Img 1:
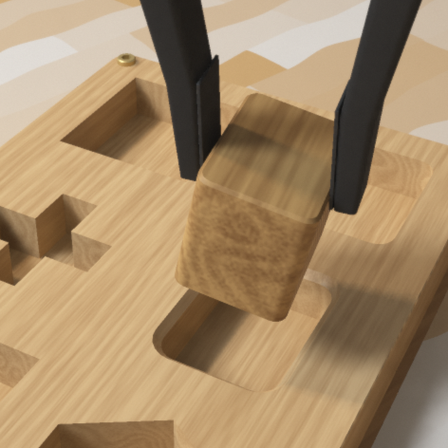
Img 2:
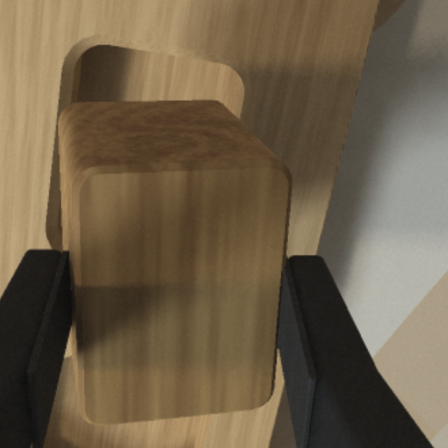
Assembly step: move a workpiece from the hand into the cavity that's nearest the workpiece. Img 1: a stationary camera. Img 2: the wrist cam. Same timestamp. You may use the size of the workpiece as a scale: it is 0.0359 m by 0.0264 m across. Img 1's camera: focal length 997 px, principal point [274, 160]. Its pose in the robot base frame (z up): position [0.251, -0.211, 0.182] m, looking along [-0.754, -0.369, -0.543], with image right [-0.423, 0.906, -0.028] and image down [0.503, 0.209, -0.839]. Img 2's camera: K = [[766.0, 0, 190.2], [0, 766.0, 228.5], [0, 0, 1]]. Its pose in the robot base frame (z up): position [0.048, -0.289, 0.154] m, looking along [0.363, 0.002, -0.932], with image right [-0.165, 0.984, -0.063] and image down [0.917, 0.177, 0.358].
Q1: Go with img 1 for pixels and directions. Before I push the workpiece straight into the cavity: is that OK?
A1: Not yet. Tilt the workpiece's rear end 10° to the left and 4° away from the viewer, pivoting on its leading end. Turn it 8° clockwise, as seen from its rear end. Then guide it straight in.

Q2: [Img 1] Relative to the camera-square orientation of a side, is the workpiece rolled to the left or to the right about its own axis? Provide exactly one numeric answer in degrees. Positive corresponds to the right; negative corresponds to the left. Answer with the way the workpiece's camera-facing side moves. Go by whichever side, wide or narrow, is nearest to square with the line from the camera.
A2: -7
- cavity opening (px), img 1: [249, 313]
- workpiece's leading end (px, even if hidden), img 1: [251, 253]
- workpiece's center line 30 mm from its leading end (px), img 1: [280, 155]
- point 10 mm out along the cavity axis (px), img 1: [251, 283]
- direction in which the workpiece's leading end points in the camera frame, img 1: [-0.22, 0.75, 0.62]
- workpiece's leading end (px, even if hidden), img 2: [144, 210]
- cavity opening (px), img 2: [147, 164]
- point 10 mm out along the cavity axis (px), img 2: [145, 182]
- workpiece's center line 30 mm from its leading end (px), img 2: [181, 298]
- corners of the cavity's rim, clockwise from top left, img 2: [76, 41], [250, 70], [210, 274], [53, 251]
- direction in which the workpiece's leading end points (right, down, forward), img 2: [-0.21, -0.39, 0.90]
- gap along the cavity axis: 2.02 cm
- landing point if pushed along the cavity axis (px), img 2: [148, 171]
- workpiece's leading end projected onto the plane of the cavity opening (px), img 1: [248, 317]

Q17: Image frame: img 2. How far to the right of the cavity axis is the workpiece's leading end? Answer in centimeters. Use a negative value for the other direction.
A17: +0.03
